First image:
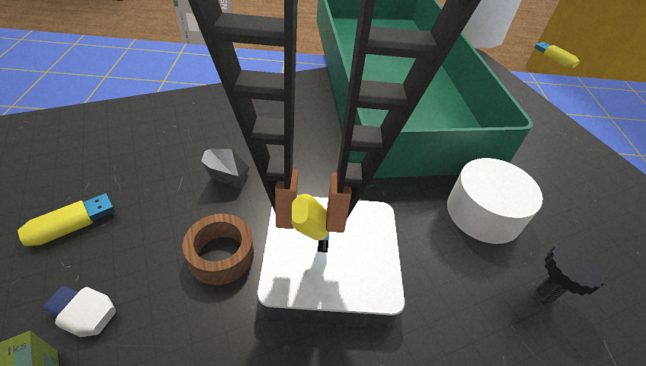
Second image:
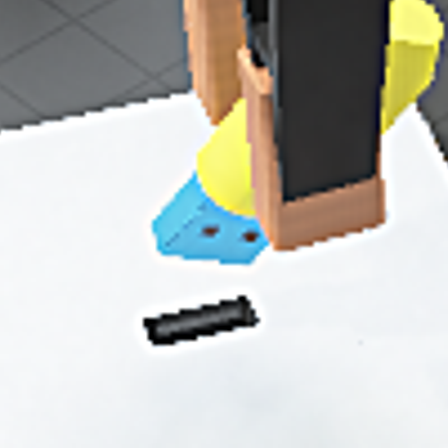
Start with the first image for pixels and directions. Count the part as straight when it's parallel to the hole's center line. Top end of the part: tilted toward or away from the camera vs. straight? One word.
toward

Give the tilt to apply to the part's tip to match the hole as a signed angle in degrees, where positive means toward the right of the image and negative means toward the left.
-13°

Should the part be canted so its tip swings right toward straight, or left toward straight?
Left

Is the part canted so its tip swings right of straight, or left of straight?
Right
